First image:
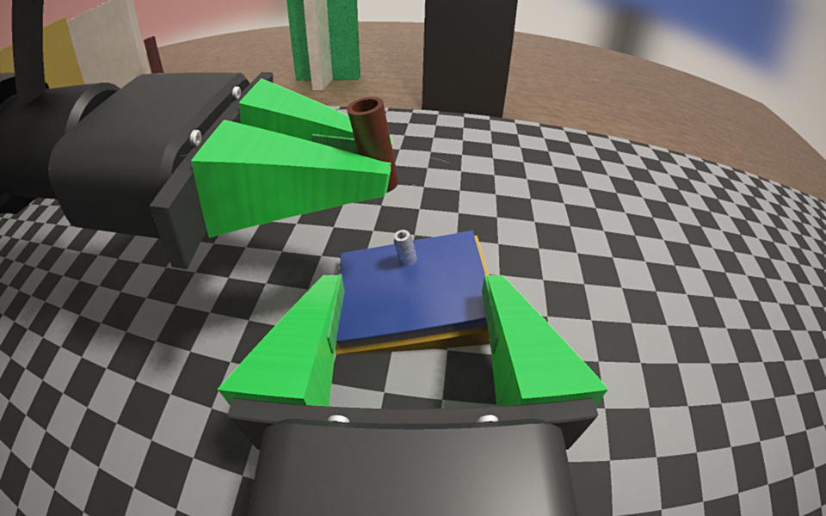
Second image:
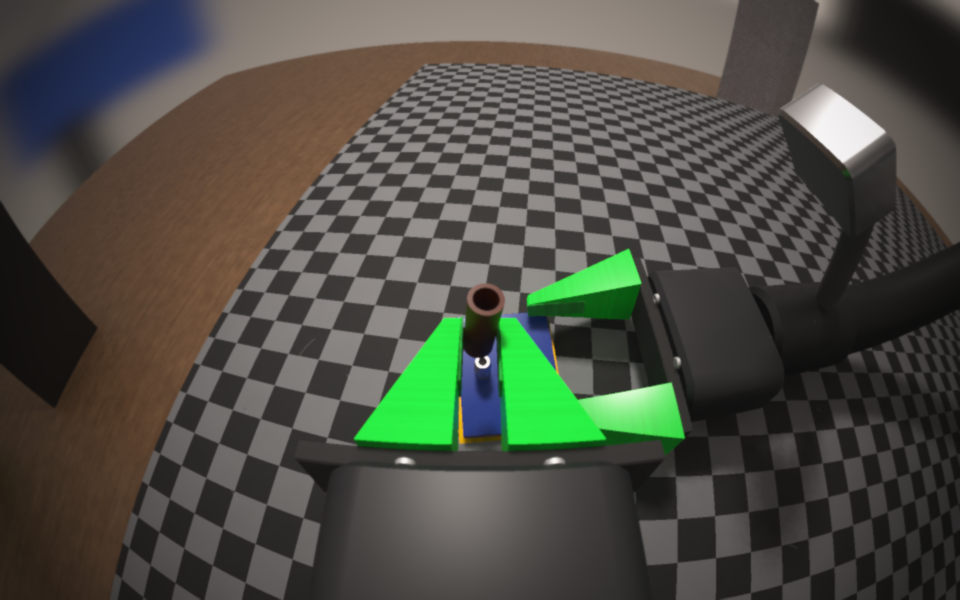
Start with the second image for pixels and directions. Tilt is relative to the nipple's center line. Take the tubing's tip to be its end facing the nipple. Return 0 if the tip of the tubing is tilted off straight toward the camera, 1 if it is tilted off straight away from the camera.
0
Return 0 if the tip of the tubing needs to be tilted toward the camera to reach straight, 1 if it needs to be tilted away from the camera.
1
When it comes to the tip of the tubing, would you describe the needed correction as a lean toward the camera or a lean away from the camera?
Away
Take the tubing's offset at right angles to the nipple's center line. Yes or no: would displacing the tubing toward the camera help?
No
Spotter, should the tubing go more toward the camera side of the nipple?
No
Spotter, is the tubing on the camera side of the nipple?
Yes
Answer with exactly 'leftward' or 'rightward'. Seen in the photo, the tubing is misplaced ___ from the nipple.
leftward
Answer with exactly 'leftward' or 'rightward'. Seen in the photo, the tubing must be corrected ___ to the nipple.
rightward
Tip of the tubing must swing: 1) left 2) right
2
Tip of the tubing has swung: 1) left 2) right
1
